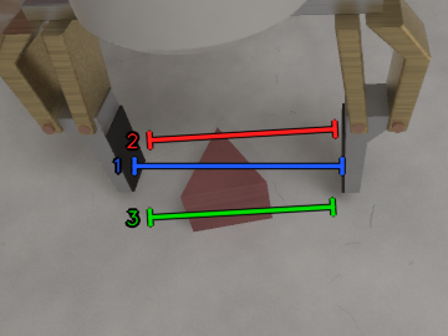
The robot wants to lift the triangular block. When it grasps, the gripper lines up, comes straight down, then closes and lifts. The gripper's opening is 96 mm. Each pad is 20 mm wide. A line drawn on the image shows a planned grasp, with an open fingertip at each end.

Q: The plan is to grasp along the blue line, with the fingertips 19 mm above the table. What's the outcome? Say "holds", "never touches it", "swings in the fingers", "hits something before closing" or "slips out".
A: holds
